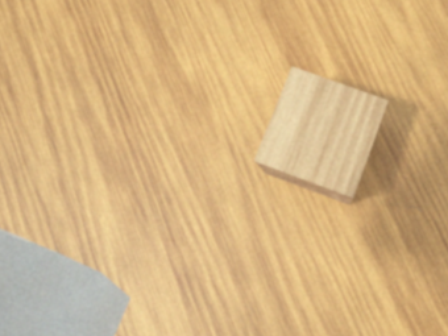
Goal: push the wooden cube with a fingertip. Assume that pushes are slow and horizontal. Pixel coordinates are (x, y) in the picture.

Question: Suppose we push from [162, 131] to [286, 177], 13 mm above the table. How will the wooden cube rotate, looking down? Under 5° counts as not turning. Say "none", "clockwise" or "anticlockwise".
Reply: anticlockwise
